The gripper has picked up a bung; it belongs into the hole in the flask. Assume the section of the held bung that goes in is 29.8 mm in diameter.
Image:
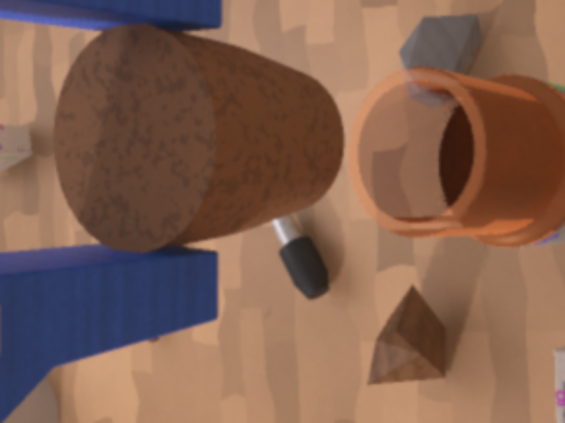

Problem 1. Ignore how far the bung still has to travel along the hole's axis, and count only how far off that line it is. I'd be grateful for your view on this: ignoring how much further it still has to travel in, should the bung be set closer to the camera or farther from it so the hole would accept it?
farther
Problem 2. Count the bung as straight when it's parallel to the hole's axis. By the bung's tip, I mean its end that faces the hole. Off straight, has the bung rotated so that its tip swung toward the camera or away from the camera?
Away from the camera
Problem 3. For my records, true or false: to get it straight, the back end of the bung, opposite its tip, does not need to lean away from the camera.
False
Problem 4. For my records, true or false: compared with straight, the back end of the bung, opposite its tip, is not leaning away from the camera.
True
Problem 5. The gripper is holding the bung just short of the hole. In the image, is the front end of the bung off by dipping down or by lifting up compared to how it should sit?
up
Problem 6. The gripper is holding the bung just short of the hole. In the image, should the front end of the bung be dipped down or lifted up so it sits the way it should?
down
